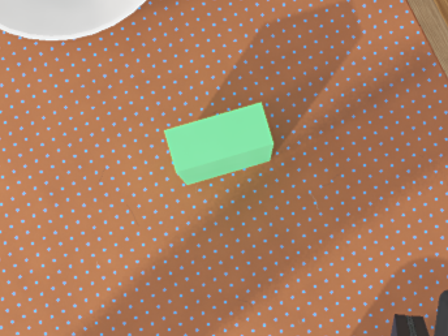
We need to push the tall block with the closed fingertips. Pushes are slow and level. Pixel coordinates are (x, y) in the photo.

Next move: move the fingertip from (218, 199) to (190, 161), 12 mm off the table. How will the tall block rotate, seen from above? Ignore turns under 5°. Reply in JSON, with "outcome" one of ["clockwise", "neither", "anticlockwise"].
{"outcome": "clockwise"}
